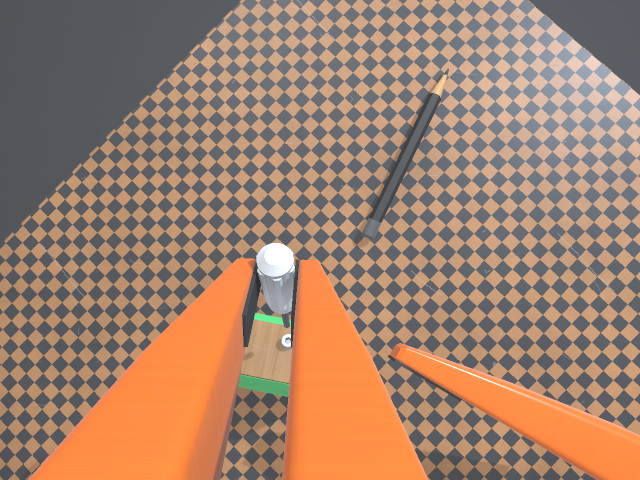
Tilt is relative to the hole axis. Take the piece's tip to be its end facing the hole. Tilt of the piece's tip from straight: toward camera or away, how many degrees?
Away, 4.1°
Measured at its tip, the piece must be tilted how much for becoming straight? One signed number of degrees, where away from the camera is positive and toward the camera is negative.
-4.1°
